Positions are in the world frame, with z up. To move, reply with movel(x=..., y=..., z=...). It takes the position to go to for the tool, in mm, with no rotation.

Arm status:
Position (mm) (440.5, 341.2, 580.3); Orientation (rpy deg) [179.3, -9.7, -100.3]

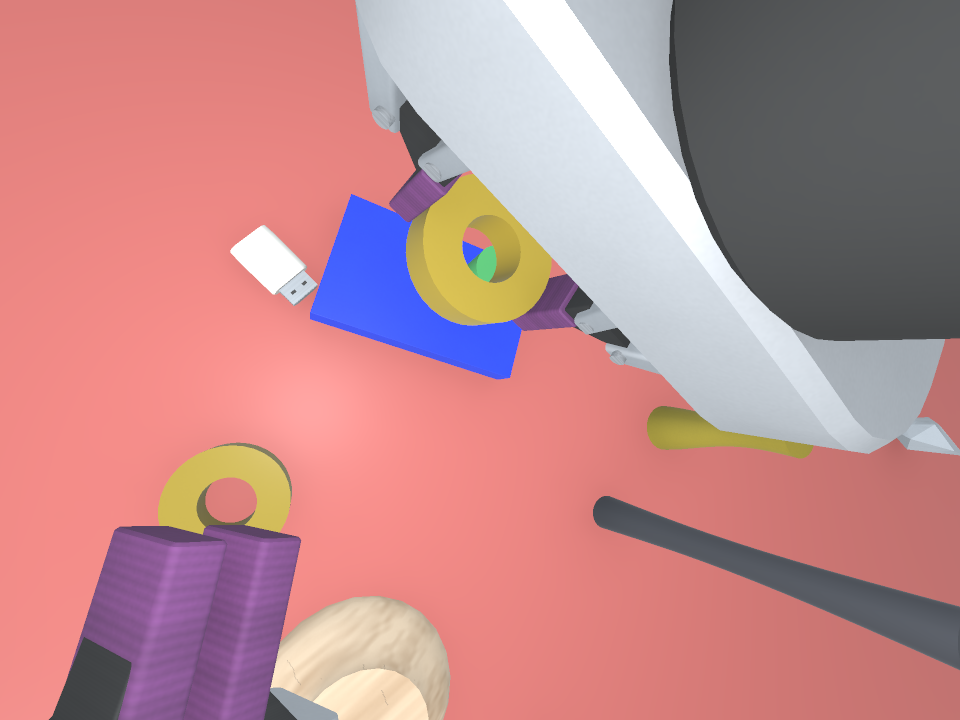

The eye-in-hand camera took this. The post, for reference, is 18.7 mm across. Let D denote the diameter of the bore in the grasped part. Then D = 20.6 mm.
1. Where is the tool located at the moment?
(440.5, 341.2, 580.3)

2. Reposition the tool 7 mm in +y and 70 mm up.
movel(x=440.5, y=348.2, z=650.3)
